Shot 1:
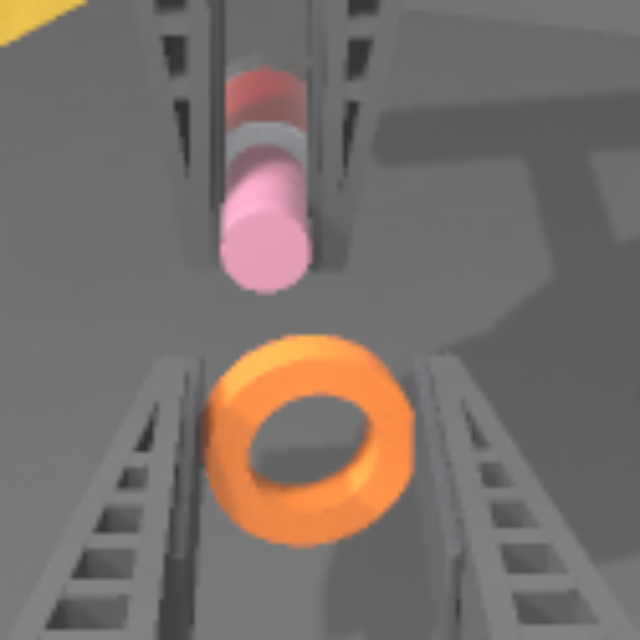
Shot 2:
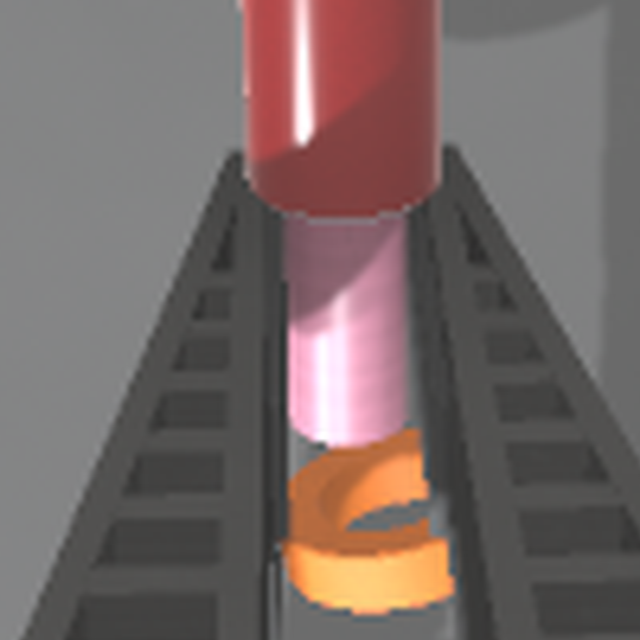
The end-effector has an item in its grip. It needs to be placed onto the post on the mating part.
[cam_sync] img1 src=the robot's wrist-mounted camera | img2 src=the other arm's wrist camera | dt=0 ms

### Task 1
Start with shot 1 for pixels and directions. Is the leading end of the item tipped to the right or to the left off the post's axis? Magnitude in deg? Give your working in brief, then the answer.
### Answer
Leading end at (302, 429)
10 mm back along its center line: (319, 466)
If it were straight, that would be at (304, 469)
The difference has a component of 15.3 px to the right
At about 8.27 px/mm, that's 15.3 / 8.27 = 1.9 mm
Its back end leans asin(1.9 / 10) = 11° that way, so its leading end points to the left
So: 11° left
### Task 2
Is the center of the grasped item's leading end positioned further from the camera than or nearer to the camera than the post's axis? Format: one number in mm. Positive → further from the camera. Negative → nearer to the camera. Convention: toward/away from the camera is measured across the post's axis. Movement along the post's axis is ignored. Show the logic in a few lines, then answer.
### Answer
Shot 1: leading end at (302, 429), post at (265, 252)
Shot 2: leading end at (390, 489), post at (348, 414)
Let g be the gap along the axis, d the offset away from shot 1's camera, and s the offset to the right in shot 1
s ≈ 4.3 mm
In shot 1 it looks 22.4 mm out along the axis: 0.4 g + 0.91 d - 0.02 s = 22.4
In shot 2 it looks 8.3 mm out along the axis: 0.86 g - 0.5 d = 8.3
Solving: g = 19.1 mm, d = 16.3 mm
So: +16.3
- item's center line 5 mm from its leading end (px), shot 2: (398, 528)
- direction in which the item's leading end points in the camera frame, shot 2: [-0.20, -0.91, -0.36]
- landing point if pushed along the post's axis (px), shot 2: (389, 337)
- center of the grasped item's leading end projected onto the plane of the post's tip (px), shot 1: (300, 360)
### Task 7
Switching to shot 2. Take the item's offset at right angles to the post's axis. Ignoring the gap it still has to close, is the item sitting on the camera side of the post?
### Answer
No
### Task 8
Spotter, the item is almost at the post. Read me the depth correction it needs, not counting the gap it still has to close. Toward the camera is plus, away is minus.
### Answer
+16.3 mm
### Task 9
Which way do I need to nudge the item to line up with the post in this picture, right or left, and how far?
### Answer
Left, 4.3 mm
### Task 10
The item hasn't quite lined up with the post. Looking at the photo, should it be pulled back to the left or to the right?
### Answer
It should be pulled back to the left.
